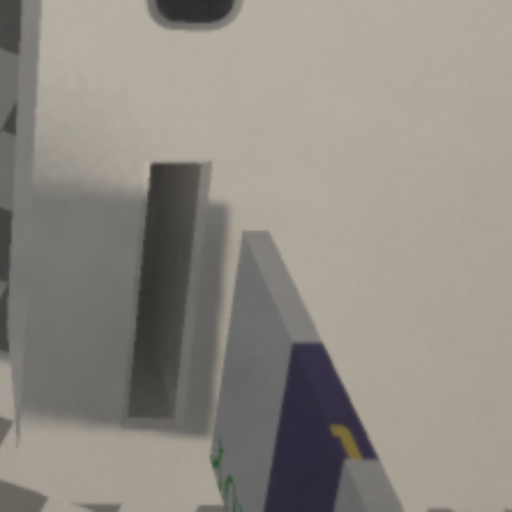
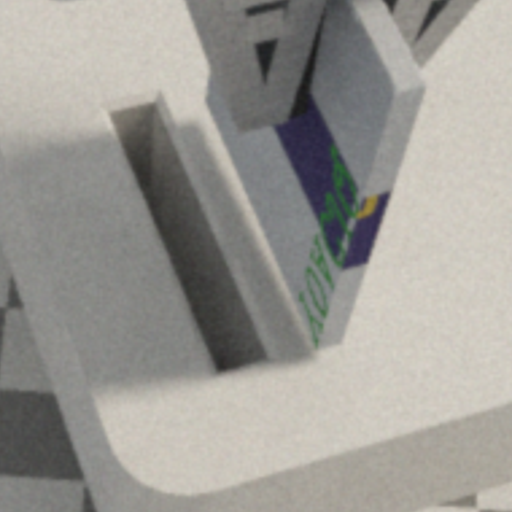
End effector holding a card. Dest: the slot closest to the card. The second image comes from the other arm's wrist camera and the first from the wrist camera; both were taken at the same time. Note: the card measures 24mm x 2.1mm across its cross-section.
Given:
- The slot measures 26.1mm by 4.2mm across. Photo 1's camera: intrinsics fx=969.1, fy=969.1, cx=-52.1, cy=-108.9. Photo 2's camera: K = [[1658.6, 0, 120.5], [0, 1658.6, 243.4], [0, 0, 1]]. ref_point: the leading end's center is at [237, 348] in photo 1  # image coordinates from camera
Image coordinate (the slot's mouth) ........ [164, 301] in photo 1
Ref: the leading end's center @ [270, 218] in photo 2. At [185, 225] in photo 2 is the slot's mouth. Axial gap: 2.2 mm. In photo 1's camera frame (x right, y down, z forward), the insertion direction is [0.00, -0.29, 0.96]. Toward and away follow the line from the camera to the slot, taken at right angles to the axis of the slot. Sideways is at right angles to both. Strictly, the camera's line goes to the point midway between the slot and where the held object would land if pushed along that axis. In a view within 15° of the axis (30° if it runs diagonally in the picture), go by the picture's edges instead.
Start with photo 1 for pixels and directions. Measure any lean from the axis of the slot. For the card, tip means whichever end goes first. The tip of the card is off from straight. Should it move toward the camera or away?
away
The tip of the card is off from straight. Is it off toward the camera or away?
toward
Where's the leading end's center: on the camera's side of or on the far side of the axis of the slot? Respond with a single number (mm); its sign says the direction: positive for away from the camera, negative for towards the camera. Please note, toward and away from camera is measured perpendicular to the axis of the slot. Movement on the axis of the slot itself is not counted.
5
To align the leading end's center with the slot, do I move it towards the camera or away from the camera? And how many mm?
Towards, 5 mm
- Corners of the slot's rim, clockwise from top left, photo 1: [152, 167], [203, 167], [175, 424], [128, 423]
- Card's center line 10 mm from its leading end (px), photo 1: [276, 452]
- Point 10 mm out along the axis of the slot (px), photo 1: [193, 394]
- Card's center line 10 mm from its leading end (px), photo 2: [286, 144]
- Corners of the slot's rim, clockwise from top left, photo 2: [107, 107], [155, 96], [270, 354], [218, 369]
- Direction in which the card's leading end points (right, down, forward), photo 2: [-0.04, 0.53, 0.85]
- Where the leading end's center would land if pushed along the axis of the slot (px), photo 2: [267, 234]
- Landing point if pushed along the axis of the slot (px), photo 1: [230, 329]
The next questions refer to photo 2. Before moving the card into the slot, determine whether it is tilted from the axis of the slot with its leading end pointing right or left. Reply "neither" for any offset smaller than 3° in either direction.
neither
